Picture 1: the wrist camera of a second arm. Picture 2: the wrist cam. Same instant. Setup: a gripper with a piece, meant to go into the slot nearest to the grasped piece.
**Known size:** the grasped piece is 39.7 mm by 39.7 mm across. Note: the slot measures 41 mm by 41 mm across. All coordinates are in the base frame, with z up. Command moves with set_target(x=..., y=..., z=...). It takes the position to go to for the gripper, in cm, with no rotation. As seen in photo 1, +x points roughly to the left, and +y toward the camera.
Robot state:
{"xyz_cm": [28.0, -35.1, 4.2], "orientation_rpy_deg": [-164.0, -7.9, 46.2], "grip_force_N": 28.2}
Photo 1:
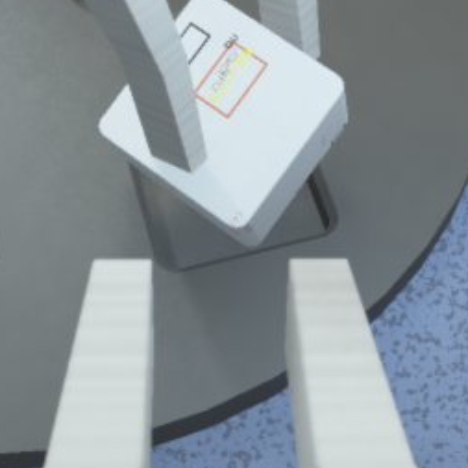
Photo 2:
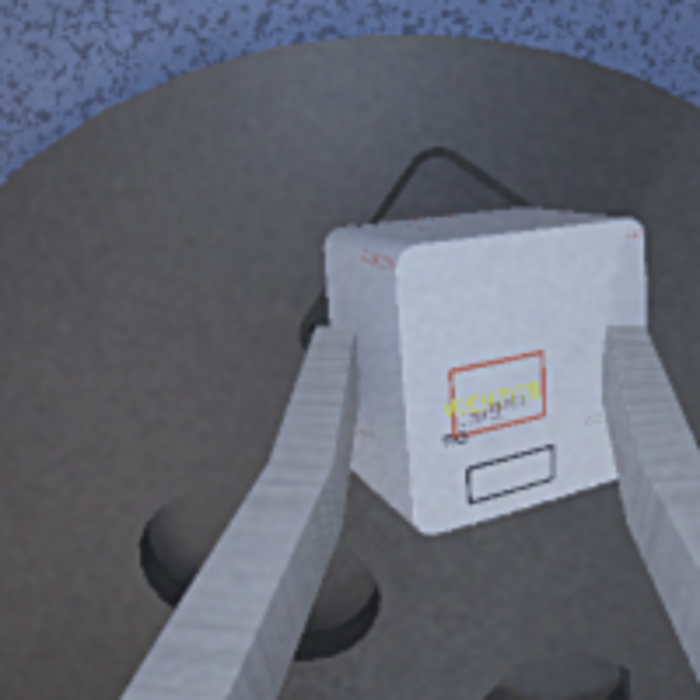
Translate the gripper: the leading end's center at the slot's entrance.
set_target(x=28.2, y=-34.7, z=3.0)
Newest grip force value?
28.2 N
